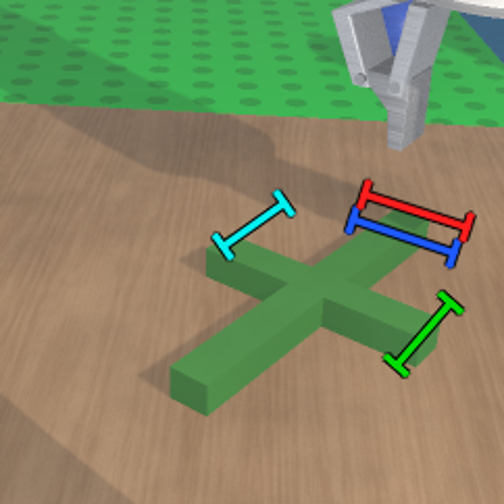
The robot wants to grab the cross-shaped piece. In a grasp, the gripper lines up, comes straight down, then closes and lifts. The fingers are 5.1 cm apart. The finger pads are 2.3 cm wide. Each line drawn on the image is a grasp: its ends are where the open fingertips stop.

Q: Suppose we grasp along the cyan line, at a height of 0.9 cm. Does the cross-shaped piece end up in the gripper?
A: No
